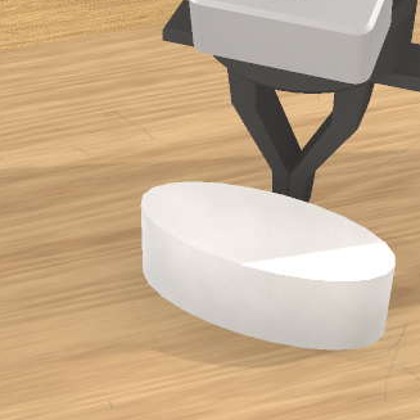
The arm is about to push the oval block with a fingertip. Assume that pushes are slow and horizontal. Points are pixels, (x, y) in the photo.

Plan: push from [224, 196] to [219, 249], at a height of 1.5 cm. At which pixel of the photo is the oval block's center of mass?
[262, 264]

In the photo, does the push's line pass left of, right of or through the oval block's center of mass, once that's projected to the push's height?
Left of it

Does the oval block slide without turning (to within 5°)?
No.
